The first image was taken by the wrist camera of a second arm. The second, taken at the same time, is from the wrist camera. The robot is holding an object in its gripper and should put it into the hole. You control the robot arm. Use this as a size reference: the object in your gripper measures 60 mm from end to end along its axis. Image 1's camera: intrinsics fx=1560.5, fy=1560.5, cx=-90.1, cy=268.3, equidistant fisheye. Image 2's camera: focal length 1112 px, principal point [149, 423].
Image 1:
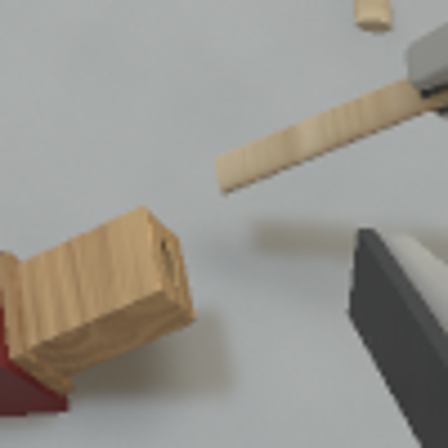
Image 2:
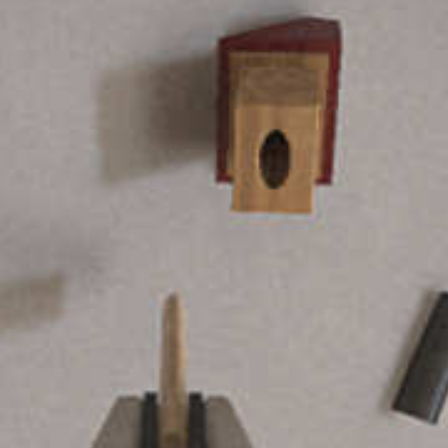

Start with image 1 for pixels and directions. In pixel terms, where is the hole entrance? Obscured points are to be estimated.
[170, 263]
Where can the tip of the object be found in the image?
[221, 175]
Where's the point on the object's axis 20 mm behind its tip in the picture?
[311, 138]
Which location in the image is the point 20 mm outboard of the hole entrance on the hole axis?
[271, 217]
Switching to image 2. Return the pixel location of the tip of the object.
[173, 317]
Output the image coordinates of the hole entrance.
[274, 160]
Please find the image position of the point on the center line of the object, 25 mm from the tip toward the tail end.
[173, 367]
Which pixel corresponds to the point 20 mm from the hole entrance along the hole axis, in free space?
[272, 199]
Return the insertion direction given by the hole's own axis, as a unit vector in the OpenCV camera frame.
[0.11, -0.49, 0.86]
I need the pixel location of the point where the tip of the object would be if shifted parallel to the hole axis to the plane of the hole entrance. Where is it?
[177, 300]
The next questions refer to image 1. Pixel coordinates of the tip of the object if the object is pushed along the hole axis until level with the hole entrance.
[188, 191]
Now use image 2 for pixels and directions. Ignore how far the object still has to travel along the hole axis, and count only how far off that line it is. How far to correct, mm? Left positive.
-12.5 mm
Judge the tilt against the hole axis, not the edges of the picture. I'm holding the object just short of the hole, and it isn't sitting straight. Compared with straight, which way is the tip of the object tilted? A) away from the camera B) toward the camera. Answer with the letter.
A
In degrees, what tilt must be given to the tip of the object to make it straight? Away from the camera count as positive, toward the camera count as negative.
-8°
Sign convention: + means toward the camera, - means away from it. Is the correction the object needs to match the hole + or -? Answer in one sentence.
The correction is +.
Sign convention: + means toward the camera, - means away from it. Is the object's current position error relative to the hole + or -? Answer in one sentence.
The error is -.
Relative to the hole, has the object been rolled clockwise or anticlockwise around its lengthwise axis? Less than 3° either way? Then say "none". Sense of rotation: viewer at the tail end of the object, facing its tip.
none
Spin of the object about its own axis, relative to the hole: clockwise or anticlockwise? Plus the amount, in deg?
0°
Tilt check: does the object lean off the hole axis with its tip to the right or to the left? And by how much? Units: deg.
4° left
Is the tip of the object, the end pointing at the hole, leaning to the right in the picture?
No
